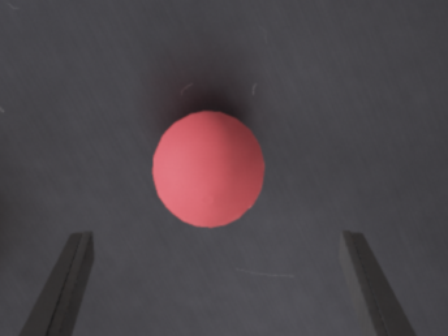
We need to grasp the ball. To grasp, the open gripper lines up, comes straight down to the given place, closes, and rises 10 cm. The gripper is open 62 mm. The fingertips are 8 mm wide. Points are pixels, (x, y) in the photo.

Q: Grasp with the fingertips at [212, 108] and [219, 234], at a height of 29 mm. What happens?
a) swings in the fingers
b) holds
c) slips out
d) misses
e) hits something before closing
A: b
